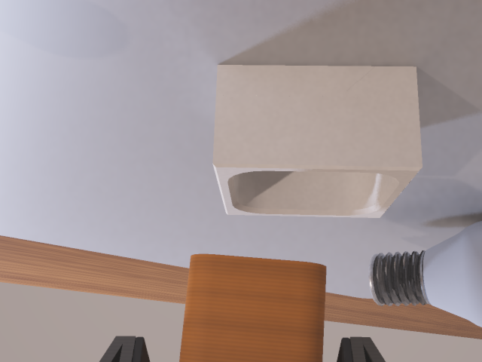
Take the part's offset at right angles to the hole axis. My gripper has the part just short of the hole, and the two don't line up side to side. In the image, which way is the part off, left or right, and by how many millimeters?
Left, 8.5 mm

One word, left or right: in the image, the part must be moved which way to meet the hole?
right

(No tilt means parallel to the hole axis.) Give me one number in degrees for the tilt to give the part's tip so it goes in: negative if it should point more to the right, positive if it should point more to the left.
+3°

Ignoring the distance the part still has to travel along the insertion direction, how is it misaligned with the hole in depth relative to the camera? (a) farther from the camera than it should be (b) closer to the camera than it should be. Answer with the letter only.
a

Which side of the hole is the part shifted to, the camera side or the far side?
The far side, 10.9 mm.
